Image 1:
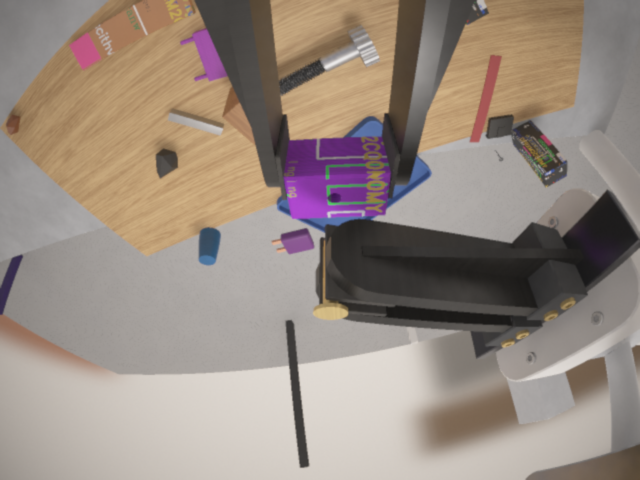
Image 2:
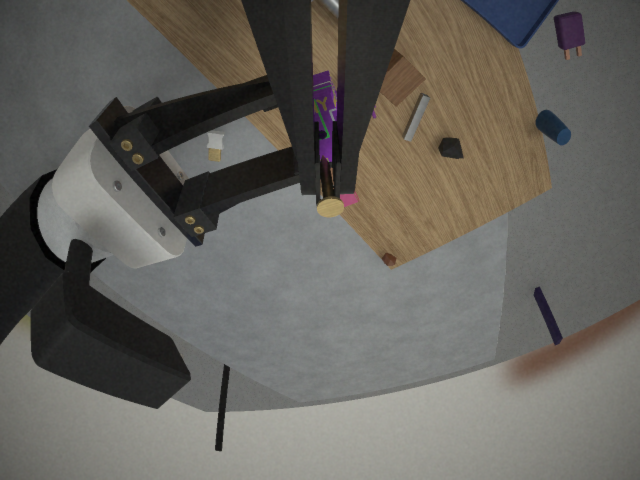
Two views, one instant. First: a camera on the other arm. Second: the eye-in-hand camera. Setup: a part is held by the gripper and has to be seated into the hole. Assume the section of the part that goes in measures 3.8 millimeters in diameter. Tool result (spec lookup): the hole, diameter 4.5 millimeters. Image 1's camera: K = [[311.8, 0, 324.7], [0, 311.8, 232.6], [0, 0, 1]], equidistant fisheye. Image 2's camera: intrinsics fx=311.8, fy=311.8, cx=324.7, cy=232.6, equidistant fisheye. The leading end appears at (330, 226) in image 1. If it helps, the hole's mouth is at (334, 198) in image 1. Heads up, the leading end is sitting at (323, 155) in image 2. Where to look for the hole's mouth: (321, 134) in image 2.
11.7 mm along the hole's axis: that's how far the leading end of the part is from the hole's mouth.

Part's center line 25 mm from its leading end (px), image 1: (330, 307)
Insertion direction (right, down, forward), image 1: [0.00, -0.78, 0.63]
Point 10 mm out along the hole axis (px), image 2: (322, 149)
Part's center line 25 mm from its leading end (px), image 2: (329, 204)
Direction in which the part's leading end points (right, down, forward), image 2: [-0.09, -0.78, 0.62]
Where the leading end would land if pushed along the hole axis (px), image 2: (321, 137)
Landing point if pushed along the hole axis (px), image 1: (330, 197)
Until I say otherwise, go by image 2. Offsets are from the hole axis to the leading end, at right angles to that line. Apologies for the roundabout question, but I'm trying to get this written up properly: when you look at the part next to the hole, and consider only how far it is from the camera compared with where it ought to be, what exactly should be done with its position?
Move it closer to the camera
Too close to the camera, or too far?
Too far.
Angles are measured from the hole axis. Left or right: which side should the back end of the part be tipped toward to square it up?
Left
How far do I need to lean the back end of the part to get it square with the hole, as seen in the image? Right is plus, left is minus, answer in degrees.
-2°
